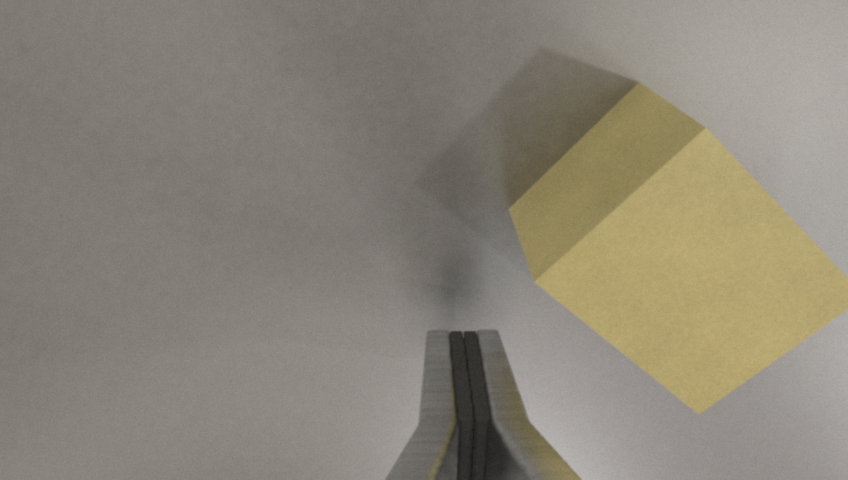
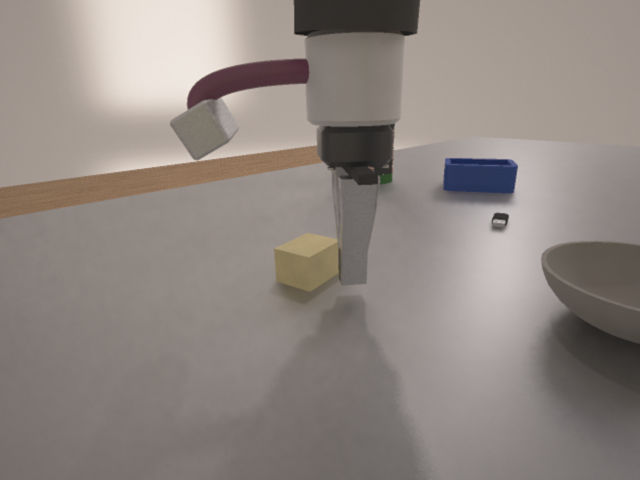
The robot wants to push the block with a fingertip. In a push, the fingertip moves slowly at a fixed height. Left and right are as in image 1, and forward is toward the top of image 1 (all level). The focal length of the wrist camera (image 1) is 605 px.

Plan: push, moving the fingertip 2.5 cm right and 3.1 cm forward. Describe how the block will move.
It slides, and turns clockwise by about 35° (seen from above).
